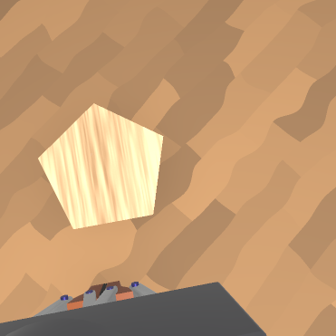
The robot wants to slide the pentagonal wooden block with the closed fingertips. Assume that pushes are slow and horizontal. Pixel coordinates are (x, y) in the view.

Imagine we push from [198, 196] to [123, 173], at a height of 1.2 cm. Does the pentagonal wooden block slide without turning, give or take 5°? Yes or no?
Yes
